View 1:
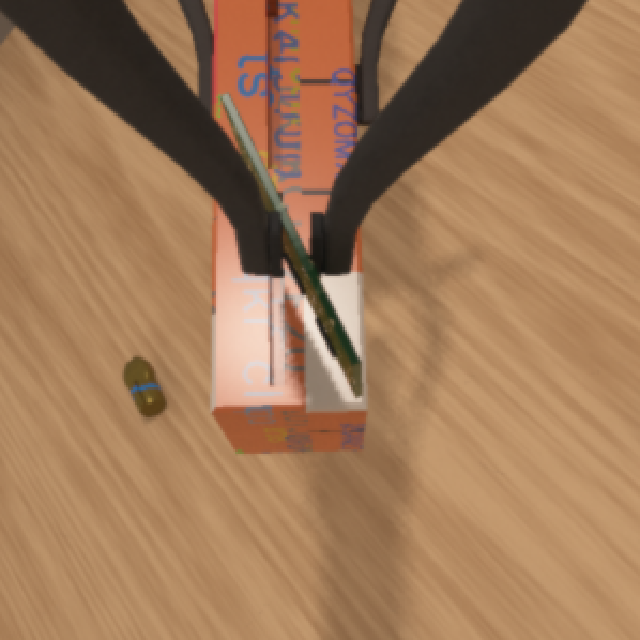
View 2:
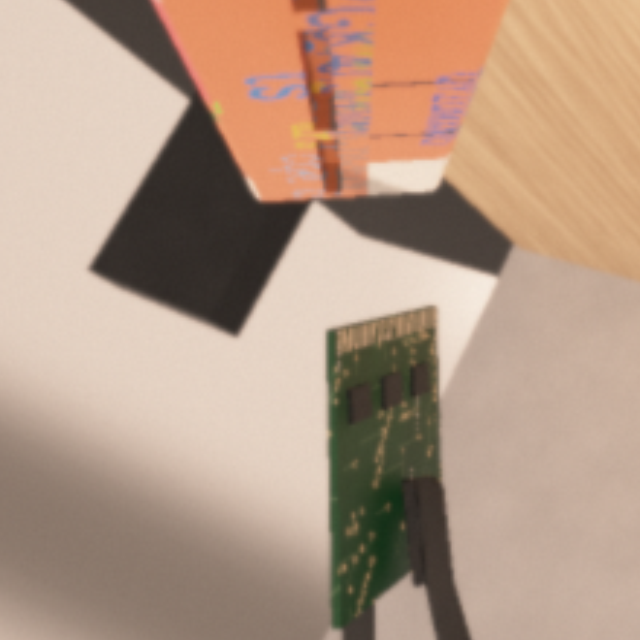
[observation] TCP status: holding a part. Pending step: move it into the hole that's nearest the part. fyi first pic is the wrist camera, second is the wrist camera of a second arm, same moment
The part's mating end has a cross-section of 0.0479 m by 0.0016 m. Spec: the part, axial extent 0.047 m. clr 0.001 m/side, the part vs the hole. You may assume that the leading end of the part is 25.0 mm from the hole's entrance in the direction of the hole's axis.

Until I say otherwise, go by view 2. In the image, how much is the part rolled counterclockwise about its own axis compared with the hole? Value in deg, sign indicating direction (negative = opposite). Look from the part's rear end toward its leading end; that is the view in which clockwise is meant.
24
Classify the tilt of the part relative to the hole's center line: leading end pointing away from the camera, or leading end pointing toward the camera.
toward
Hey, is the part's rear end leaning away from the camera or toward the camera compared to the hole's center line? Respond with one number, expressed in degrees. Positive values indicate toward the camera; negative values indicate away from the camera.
-8
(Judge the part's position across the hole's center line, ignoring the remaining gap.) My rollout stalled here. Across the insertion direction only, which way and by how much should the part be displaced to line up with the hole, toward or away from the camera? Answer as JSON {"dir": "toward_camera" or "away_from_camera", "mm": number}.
{"dir": "toward_camera", "mm": 12.2}
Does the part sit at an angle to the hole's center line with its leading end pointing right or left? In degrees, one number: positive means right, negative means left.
2
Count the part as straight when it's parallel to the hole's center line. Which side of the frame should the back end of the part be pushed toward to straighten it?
Right
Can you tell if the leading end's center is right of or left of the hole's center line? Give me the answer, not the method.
right
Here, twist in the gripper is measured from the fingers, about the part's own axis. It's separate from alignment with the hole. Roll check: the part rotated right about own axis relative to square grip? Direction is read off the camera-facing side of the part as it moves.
no
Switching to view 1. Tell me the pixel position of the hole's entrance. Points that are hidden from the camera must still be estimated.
(276, 286)
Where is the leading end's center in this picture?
(309, 295)
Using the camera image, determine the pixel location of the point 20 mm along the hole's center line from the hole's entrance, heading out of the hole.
(269, 251)
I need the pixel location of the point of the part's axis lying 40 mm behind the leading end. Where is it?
(293, 239)
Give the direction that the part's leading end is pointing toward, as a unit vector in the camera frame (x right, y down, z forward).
[-0.06, 0.10, 0.99]
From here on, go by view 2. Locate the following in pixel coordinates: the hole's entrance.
(330, 169)
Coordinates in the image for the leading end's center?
(387, 315)
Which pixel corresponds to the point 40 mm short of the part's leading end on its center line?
(392, 545)
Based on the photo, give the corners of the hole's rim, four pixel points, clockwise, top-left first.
(314, 140), (338, 138), (342, 192), (324, 193)
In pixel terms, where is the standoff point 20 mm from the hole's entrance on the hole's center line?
(336, 285)
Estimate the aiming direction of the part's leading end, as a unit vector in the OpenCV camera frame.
[-0.03, -1.00, 0.09]
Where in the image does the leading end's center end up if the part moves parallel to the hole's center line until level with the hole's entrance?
(378, 178)
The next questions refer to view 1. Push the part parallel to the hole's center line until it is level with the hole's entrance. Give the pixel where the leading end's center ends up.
(313, 333)
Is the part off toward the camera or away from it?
toward
